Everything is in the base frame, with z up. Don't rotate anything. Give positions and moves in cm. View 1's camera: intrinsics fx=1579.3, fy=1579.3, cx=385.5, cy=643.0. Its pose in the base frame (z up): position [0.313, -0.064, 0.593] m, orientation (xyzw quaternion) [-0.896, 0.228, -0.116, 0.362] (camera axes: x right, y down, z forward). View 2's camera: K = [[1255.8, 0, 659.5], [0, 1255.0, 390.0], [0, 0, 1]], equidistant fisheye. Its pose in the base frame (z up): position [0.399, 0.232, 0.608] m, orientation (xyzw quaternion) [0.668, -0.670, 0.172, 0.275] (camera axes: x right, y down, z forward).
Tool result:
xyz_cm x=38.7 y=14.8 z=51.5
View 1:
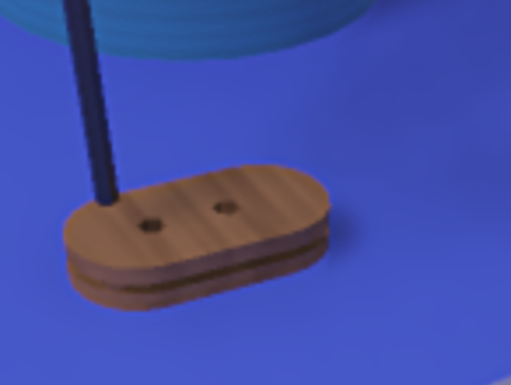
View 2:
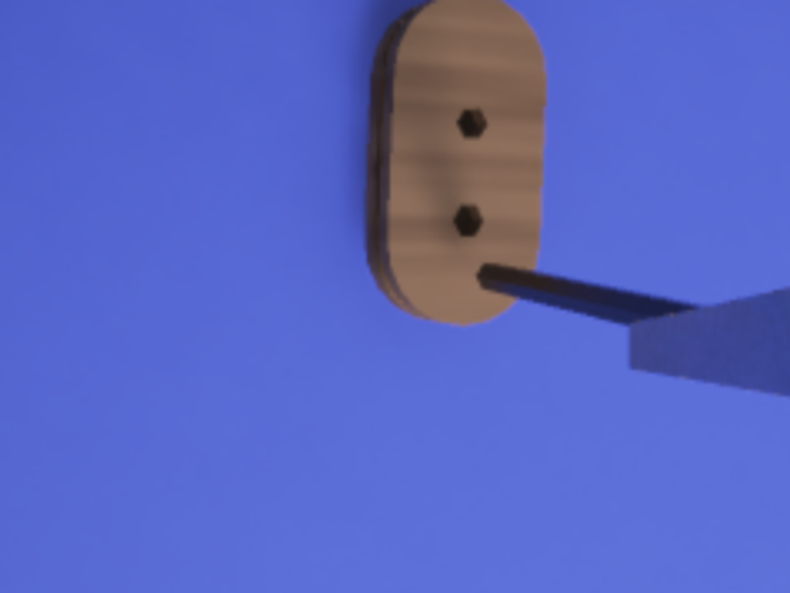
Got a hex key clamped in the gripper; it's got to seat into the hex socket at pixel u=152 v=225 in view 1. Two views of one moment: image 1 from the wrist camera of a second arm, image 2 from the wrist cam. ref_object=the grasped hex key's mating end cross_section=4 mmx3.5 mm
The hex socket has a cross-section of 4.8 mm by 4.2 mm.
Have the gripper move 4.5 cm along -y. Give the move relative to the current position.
x=0.0 y=-4.5 z=0.0
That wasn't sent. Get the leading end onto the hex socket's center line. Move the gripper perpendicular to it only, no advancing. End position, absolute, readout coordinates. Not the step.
x=39.4 y=14.8 z=51.5
